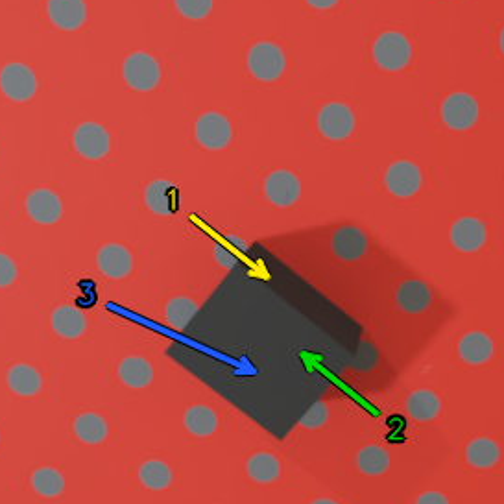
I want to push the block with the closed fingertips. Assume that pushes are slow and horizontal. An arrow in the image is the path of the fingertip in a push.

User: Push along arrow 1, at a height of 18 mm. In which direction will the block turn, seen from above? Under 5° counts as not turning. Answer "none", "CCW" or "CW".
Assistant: CW
